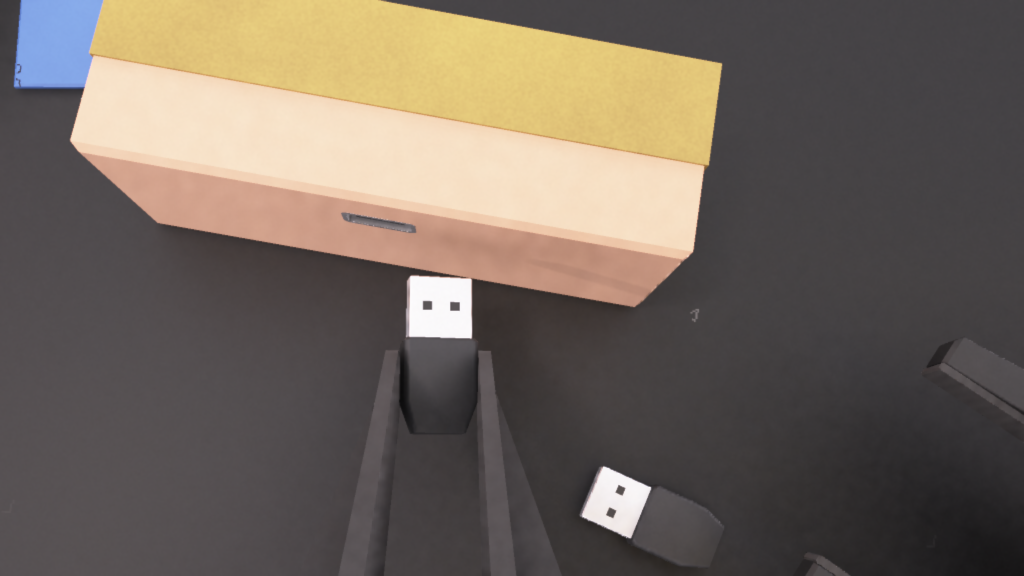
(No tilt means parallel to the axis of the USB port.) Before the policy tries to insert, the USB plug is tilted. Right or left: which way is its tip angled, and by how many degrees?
Left, 10 degrees
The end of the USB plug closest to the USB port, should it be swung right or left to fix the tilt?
It should be swung right.
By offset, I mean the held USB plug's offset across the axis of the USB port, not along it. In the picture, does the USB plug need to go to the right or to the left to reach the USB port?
It needs to go to the left.
